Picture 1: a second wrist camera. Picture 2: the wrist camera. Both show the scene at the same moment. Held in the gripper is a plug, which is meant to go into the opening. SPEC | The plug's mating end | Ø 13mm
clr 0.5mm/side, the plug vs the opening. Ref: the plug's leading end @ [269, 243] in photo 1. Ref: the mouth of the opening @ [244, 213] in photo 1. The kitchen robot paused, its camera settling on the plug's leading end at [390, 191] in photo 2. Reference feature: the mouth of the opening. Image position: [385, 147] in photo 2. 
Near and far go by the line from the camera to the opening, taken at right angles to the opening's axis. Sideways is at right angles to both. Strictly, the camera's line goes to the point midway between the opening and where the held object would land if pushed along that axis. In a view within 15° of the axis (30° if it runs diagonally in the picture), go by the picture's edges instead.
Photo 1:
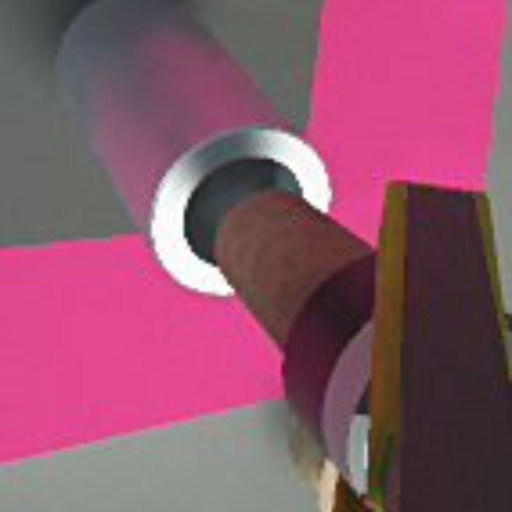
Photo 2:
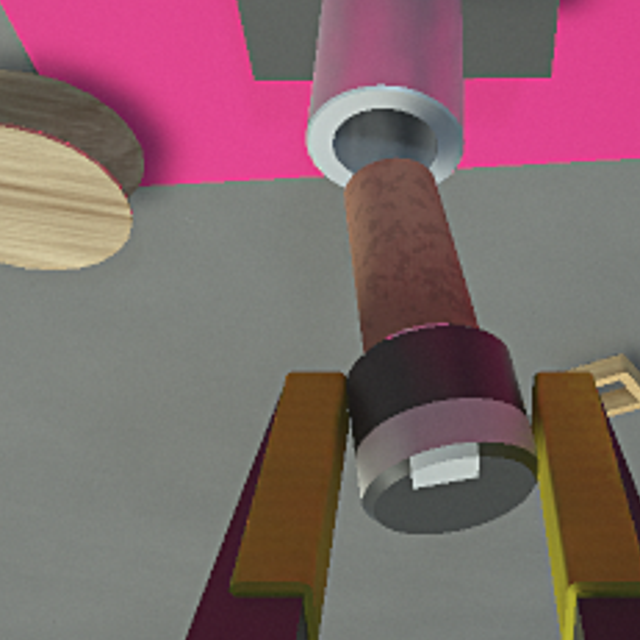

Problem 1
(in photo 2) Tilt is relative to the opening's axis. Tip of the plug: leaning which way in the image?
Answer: Left
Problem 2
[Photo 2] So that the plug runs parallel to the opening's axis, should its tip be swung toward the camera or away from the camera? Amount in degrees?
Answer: toward, 2.5 degrees
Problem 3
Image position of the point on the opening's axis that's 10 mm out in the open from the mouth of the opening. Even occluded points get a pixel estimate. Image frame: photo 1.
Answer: [277, 260]
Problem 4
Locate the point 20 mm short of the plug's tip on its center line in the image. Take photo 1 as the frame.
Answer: [346, 316]
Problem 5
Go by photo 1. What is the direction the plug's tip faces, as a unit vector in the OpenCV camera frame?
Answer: [-0.44, -0.27, 0.86]
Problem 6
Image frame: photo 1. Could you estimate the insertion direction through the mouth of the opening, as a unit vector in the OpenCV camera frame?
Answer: [-0.45, -0.44, 0.78]
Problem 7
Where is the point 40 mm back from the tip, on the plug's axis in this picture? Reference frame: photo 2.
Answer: [450, 479]
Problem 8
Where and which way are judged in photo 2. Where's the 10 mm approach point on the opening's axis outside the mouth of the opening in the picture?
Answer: [382, 204]
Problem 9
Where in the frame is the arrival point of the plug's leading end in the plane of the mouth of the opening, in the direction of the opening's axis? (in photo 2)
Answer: [392, 145]
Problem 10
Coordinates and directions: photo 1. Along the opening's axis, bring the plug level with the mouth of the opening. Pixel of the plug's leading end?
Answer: [242, 206]
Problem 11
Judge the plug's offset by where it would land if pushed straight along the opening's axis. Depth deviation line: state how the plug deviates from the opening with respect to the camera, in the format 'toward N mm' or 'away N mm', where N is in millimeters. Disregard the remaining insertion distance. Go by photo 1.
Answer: toward 1 mm
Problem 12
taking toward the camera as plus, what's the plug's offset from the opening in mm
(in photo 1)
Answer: +1 mm
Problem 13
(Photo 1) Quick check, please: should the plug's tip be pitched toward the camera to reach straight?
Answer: Yes
